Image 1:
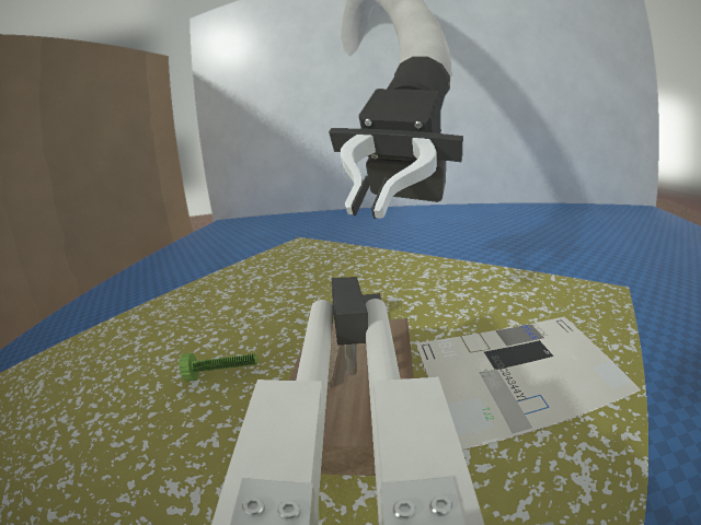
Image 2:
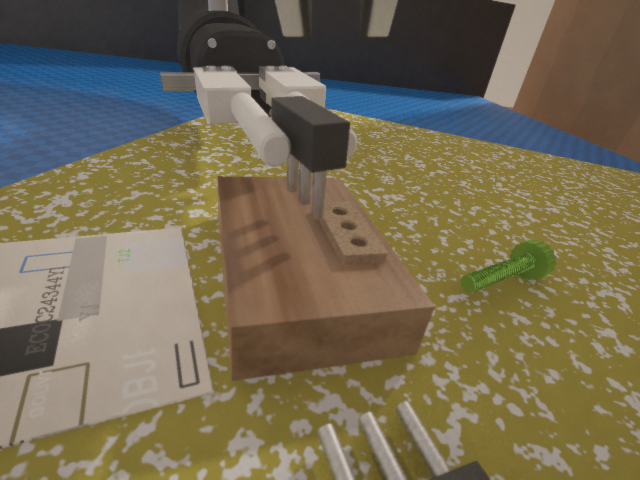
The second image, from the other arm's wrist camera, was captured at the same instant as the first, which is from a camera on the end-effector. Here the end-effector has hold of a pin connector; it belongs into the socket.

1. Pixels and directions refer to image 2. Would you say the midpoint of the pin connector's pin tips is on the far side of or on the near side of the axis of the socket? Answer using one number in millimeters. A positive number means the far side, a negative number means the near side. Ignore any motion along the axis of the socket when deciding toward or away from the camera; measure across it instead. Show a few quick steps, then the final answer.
Image 2: bottom at [304, 202], socket at [348, 225]
Image 1: bottom at [349, 357], socket at [320, 357]
Let g be the gap along the axis, d the offset away from image 2's camera, and s the offset to the right in image 2
s ≈ -19.1 mm
In image 2 it looks 5.7 mm out along the axis: 0.88 g + 0.48 d + 0.03 s = 5.7
In image 1 it looks -2.4 mm out along the axis: 0.81 g - 0.47 d + 0.35 s = -2.4
Solving: g = 6.2 mm, d = 1.6 mm
Answer: 1.6

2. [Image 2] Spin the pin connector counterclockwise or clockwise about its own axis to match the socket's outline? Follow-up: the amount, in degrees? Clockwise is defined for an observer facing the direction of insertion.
clockwise, 11°

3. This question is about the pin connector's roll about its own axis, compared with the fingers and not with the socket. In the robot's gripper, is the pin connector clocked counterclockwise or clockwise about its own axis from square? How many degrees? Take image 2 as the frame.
counterclockwise, 6°

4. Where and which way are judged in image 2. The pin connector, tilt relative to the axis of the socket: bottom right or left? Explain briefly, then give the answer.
Bottom at [304, 202]
30 mm back along its center line: [306, 127]
If it were straight, that would be at [313, 127]
The difference has a component of 6.1 px left
At about 2.79 px/mm, that's 6.1 / 2.79 = 2.2 mm
Its top leans asin(2.2 / 30) = 4° that way, so its bottom points right
Answer: right

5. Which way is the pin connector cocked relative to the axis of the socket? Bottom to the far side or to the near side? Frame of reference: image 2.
far side

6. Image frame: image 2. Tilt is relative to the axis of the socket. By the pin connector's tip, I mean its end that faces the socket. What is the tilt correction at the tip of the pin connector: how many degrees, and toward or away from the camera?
2° toward the camera
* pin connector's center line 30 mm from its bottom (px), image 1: [347, 305]
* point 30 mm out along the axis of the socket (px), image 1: [312, 310]
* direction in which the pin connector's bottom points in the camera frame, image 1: [0.02, 0.93, 0.36]
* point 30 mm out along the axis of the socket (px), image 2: [362, 154]
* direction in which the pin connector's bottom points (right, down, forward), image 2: [-0.06, 0.84, 0.55]
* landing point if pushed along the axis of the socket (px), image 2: [302, 215]
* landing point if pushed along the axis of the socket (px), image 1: [350, 366]
